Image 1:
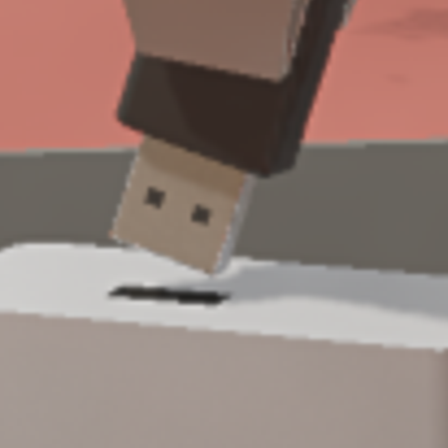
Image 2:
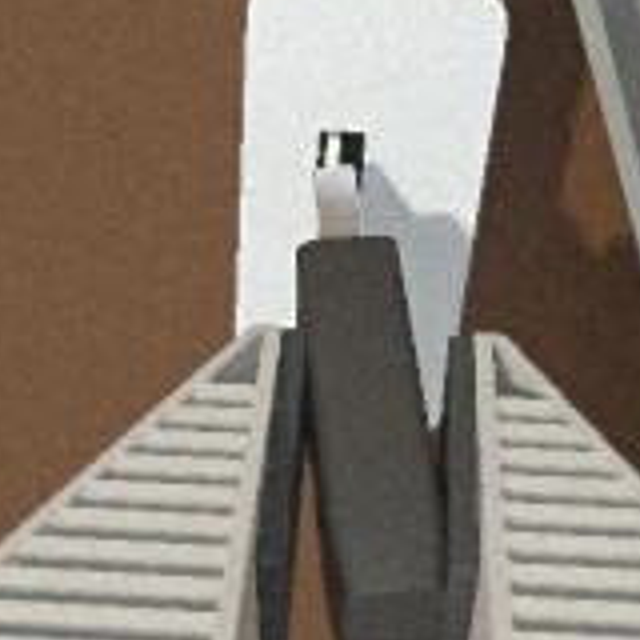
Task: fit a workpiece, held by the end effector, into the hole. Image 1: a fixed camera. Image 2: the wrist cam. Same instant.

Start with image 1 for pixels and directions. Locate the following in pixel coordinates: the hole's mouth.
(168, 295)

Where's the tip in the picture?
(168, 255)

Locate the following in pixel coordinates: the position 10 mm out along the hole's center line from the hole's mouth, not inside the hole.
(167, 202)

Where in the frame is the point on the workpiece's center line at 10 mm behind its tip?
(196, 165)

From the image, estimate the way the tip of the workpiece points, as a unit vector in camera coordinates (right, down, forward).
[-0.30, 0.93, 0.20]

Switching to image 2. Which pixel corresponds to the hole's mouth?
(338, 180)

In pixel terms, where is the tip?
(331, 203)

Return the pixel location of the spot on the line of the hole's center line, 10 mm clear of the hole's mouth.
(335, 229)

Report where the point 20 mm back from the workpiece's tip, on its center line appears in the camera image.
(352, 352)

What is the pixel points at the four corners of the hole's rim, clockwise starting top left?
(319, 128), (366, 132), (357, 230), (311, 227)

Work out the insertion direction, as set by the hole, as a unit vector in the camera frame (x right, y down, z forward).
[0.05, -0.60, 0.80]

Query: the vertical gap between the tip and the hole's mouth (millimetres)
4.5

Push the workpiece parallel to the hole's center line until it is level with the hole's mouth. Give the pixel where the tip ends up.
(332, 182)

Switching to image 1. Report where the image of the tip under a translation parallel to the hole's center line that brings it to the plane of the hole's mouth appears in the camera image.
(168, 297)

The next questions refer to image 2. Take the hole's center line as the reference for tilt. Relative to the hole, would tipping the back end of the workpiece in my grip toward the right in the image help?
No

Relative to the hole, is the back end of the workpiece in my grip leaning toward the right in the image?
Yes

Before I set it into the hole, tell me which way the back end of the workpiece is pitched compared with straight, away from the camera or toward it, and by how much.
Away from the camera by 16.5°

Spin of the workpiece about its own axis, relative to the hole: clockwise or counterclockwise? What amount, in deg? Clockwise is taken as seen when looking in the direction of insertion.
3.2 degrees counterclockwise

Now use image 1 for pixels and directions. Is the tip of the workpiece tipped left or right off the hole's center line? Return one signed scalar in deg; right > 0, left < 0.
-18.5

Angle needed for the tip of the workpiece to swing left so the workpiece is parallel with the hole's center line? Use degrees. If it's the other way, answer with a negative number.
-18.5
